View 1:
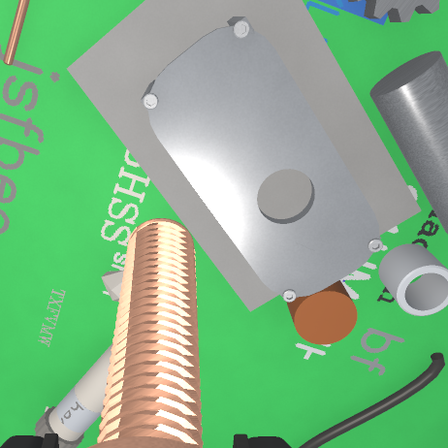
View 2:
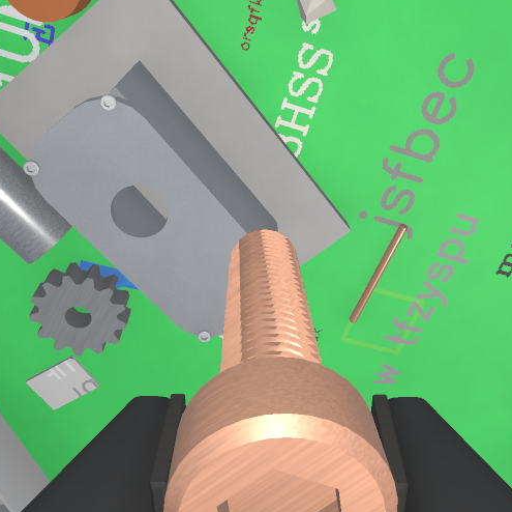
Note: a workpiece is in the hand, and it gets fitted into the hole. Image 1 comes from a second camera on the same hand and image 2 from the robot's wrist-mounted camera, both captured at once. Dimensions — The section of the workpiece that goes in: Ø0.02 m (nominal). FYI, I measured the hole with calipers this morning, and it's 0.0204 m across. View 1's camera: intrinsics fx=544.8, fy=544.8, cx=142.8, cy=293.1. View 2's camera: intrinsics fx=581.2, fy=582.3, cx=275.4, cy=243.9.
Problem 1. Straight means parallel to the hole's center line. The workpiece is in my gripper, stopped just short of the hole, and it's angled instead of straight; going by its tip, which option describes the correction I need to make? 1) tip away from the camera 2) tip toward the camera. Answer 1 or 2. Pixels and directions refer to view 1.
1
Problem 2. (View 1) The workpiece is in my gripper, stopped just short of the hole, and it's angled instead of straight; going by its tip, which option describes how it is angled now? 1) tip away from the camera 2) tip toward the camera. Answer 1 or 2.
2
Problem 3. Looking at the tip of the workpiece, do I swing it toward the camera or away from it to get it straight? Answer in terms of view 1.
Away
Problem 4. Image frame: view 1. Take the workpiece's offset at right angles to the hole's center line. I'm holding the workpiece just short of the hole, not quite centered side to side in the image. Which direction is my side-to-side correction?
Rightward.
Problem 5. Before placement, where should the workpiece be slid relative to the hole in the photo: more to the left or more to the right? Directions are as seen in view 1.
It should be slid more to the right.
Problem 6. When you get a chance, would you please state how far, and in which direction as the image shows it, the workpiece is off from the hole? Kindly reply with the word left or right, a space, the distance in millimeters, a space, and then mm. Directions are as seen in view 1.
left 42.1 mm
